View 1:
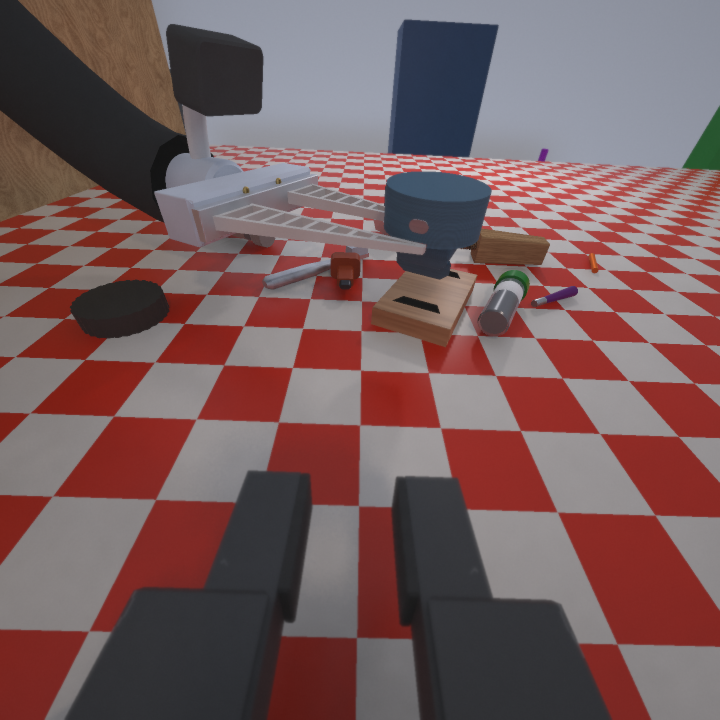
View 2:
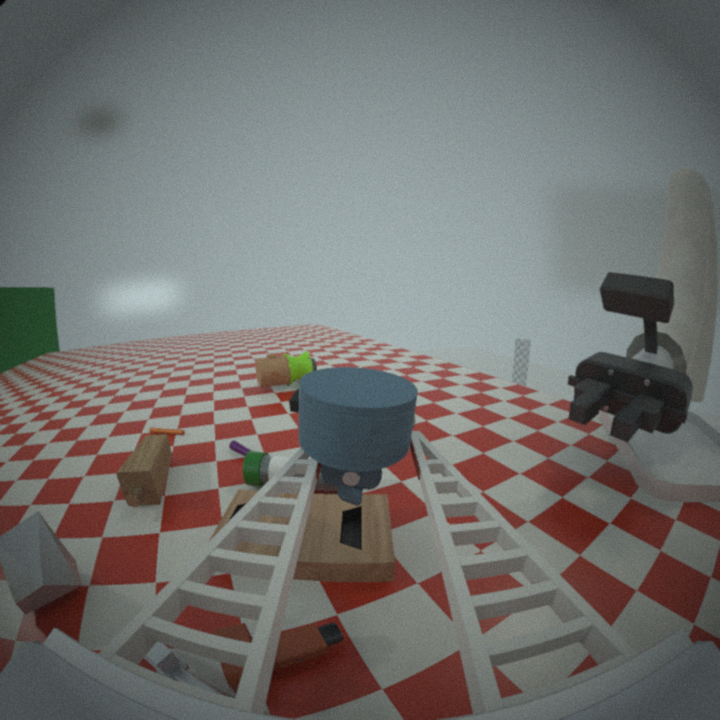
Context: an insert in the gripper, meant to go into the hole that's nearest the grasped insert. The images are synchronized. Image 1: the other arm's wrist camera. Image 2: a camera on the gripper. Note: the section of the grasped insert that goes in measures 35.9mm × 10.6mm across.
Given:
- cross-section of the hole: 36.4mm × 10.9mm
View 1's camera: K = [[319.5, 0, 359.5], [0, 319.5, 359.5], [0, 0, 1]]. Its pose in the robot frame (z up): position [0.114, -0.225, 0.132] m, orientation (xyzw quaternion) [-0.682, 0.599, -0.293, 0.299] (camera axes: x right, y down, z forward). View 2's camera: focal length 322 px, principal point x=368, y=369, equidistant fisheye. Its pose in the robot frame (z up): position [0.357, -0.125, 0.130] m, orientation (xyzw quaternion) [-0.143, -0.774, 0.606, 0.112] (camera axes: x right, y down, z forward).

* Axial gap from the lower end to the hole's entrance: 24 mm
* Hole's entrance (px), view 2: x=351, y=526
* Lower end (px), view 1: x=423, y=272
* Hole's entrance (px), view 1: x=417, y=303
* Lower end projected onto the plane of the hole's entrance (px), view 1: x=417, y=303
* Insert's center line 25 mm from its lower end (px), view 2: x=353, y=444
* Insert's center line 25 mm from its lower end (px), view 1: x=429, y=236
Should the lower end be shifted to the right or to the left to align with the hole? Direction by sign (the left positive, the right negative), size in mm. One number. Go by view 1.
0
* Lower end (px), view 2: x=350, y=490
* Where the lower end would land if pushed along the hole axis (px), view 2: x=351, y=526
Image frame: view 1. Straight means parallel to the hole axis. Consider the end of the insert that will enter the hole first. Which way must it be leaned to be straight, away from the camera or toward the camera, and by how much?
Toward the camera, 5°
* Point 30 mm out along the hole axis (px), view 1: x=425, y=264
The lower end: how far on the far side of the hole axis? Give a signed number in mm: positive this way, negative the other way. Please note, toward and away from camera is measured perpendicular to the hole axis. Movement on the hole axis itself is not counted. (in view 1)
0
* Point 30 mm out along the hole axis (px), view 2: x=349, y=479
